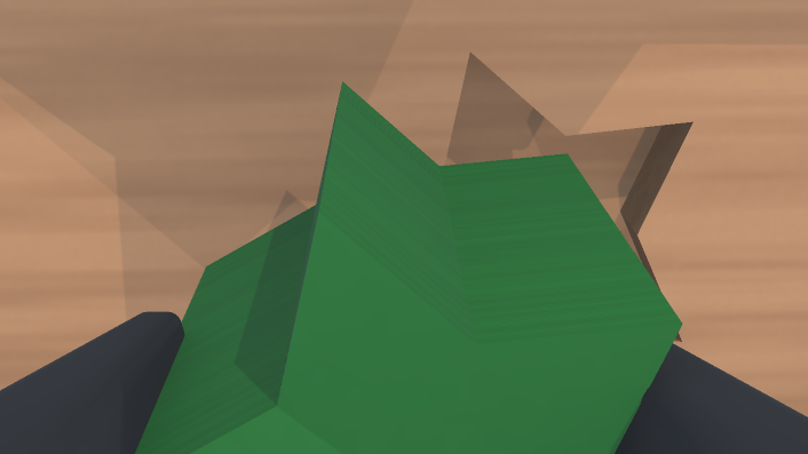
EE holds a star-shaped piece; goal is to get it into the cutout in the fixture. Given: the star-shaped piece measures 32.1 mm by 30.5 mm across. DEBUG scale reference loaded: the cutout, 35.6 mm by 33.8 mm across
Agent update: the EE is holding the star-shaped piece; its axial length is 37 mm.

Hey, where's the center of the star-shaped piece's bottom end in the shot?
[404, 265]
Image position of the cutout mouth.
[529, 236]
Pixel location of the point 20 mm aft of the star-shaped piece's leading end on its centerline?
[410, 365]
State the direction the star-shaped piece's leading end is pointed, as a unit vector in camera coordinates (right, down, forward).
[-0.04, -0.22, 0.98]
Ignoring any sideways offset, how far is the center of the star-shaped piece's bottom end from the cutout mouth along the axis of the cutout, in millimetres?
9.9 mm
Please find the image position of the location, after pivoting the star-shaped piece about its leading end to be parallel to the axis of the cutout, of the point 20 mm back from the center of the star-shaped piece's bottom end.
[410, 365]
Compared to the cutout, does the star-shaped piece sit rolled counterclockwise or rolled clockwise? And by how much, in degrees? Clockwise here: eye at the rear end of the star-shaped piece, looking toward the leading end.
1 degree clockwise
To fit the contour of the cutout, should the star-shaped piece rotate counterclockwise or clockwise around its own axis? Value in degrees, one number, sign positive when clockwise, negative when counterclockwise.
-1
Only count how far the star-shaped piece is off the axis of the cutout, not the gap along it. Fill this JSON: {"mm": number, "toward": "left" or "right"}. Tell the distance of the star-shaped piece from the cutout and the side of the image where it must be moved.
{"mm": 11.6, "toward": "right"}
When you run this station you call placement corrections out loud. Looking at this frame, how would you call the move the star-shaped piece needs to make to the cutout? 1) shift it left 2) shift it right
2
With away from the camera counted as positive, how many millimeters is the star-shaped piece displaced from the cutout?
-3.6 mm
